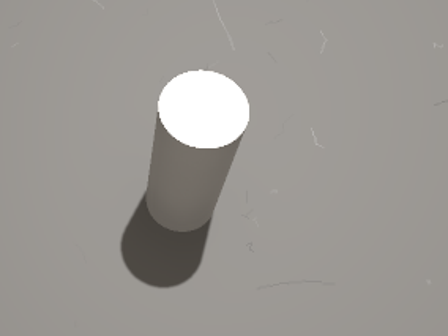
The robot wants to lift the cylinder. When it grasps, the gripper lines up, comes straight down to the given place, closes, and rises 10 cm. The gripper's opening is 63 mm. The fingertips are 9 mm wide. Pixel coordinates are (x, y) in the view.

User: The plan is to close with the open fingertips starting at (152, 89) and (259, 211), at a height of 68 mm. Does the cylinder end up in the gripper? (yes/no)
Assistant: yes
